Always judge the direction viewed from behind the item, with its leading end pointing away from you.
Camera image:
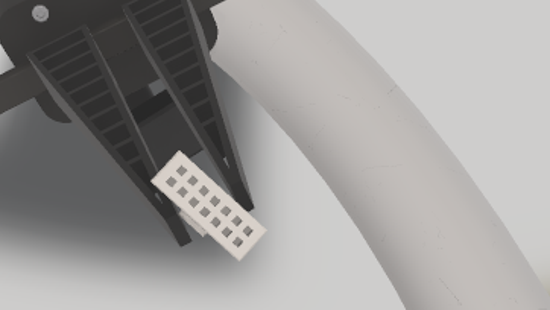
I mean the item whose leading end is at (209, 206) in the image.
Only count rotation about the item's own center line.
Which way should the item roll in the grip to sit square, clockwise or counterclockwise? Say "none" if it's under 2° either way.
Counterclockwise
